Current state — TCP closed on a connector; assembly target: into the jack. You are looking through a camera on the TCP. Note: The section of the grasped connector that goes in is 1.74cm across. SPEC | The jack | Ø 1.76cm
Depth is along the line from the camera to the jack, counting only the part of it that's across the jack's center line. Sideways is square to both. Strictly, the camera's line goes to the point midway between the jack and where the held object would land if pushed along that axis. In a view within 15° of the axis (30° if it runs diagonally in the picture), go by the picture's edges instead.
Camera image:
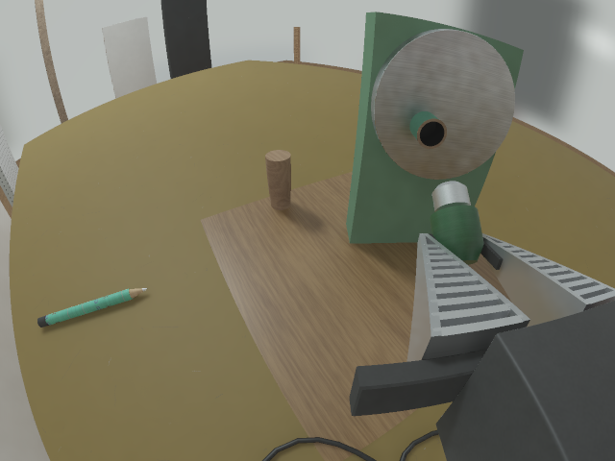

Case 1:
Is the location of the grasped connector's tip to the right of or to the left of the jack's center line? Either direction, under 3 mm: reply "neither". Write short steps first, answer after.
Leading end at (448, 186), jack at (432, 134)
Gap along the axis ≈ 56.0 mm
Pushed straight in, it lands at (411, 137)
Its miss has a component of 17.8 px to the left
Scale that way ≈ 1.52 px/mm
Offset = 17.8 / 1.52 = 11.7 mm
Answer: Left

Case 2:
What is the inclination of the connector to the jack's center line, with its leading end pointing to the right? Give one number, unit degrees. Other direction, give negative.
23

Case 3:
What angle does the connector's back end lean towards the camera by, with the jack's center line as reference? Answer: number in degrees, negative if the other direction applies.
-20
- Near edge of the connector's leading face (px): (442, 182)
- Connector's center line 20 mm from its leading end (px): (456, 227)
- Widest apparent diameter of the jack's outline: 26 px
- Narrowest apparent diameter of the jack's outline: 23 px
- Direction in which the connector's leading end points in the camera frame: [0.00, -0.95, 0.30]
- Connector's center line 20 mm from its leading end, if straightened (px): (466, 213)
